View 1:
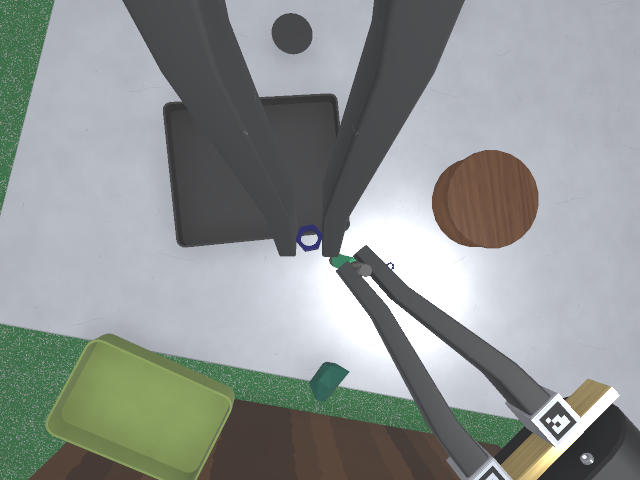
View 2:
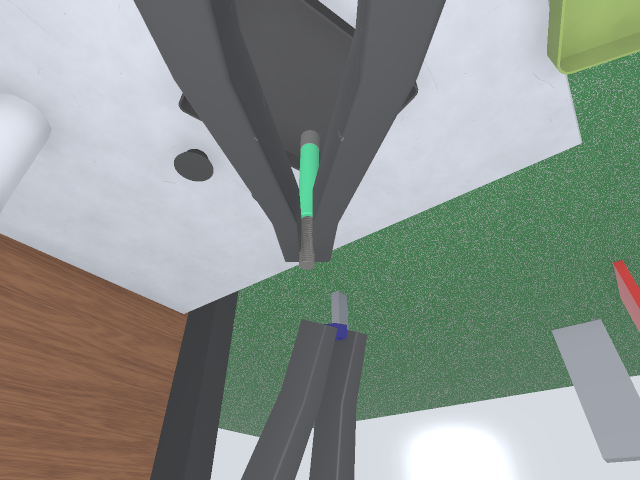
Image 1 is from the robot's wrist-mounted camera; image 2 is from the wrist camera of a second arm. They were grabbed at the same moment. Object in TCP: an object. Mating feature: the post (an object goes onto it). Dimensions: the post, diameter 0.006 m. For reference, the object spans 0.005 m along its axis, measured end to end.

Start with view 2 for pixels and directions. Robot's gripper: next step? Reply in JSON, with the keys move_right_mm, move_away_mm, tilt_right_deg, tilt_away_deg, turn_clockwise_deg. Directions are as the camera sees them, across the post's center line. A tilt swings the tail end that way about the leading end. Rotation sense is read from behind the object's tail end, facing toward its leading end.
{"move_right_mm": -10.9, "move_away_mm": -28.0, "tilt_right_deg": 1, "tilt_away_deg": -13, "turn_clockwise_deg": 0}
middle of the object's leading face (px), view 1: (309, 239)
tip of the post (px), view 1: (365, 270)
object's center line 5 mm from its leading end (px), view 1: (309, 237)
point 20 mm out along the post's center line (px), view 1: (378, 275)
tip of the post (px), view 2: (306, 265)
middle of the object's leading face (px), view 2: (334, 325)
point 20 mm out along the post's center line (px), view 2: (305, 314)
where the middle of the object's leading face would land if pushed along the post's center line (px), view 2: (334, 302)
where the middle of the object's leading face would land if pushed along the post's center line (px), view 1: (307, 239)
